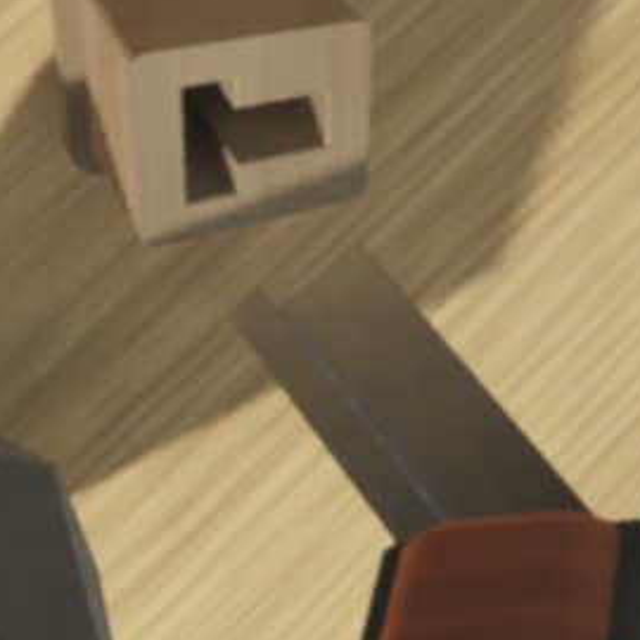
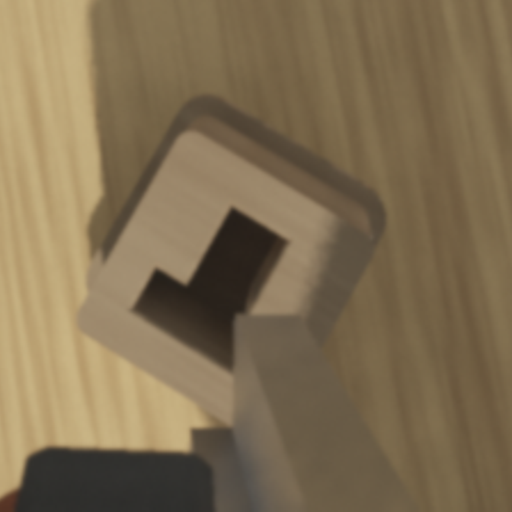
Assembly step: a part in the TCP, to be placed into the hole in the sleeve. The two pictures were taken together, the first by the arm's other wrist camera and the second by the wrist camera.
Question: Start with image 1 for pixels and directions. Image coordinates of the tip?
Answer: (316, 298)
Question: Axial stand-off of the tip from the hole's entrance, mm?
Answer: 18.9 mm
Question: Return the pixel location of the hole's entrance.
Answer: (258, 132)
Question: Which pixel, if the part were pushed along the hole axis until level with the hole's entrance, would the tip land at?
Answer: (244, 187)
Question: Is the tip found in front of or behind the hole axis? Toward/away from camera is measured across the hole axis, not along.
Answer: Behind
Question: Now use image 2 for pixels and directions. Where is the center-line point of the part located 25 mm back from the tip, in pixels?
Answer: (303, 494)
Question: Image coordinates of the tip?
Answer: (265, 392)
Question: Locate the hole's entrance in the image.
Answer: (225, 283)
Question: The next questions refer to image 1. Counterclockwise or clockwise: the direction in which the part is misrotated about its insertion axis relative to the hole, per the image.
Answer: counterclockwise
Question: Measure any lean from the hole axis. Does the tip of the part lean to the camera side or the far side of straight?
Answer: It leans to the camera side, by 7°.
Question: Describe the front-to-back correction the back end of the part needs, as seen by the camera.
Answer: Leaning toward the camera
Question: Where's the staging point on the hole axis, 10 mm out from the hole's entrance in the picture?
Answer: (296, 187)
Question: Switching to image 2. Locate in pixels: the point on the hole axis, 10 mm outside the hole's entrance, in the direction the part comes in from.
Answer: (217, 309)
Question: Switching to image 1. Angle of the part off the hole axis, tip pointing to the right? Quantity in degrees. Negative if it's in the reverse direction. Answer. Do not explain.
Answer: -4
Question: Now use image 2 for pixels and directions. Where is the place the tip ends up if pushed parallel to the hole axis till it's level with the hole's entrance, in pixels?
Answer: (273, 331)
